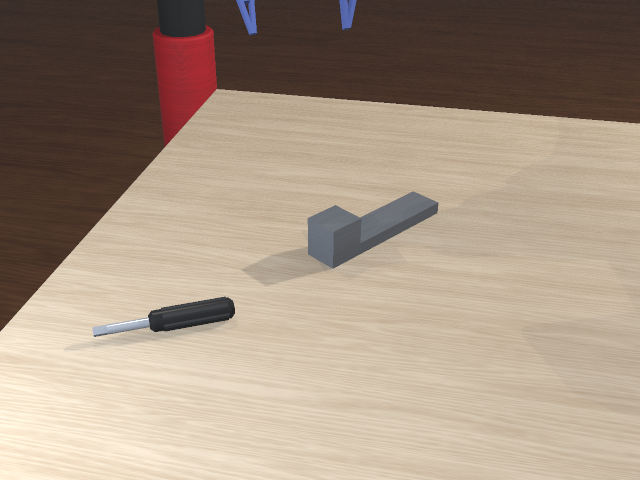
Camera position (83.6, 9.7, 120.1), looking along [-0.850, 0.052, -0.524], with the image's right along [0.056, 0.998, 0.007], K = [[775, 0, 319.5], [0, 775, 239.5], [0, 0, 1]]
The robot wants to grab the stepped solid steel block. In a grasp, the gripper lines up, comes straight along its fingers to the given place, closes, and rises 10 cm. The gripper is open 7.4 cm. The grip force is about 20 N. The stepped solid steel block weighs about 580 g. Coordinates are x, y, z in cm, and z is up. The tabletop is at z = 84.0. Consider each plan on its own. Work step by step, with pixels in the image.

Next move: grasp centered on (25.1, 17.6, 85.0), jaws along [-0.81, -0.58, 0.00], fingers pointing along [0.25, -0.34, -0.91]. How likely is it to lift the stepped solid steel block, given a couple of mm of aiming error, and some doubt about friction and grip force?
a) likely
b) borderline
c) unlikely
Open fingertips: (342, 213) and (398, 246)
Their height above the table: 1.0 cm
Way in: clear.
The fingers overlap it by 0.4 cm from their tips.
Width at the pads: 3.1 cm
Once gripped, the pads press on it about 5° from head-on.
Weight: about 580 g
Center of mass: (362, 228)
The pads can hold that.
Answer: a

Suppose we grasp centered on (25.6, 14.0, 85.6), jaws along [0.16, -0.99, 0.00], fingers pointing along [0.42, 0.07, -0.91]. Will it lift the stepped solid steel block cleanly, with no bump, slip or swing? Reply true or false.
Open fingertips: (287, 232) and (370, 223)
Their height above the table: 1.6 cm
Way in: clear.
The fingers overlap it by 1.9 cm from their tips.
They meet a corner or a slope.
That's too steep for friction to hold.
Answer: false
